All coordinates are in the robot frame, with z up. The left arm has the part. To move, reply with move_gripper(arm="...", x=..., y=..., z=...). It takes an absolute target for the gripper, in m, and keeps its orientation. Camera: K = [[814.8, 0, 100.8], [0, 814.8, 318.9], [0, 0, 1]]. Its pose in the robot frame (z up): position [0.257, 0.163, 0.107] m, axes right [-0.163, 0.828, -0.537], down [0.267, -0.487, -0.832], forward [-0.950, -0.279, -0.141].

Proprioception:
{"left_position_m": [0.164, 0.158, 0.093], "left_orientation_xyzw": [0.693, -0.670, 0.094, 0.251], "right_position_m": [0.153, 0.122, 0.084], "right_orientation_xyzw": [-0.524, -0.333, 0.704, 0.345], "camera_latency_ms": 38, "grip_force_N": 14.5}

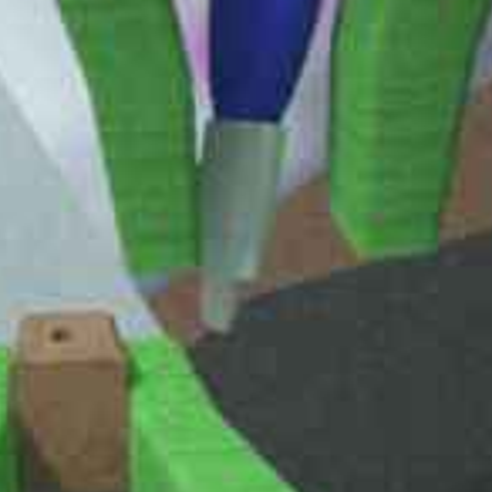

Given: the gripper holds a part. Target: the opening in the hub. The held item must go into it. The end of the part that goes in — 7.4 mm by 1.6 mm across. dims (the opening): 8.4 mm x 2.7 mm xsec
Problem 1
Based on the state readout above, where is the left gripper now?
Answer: [0.164, 0.158, 0.093]
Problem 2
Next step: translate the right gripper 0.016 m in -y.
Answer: move_gripper(arm="right", x=0.153, y=0.106, z=0.084)
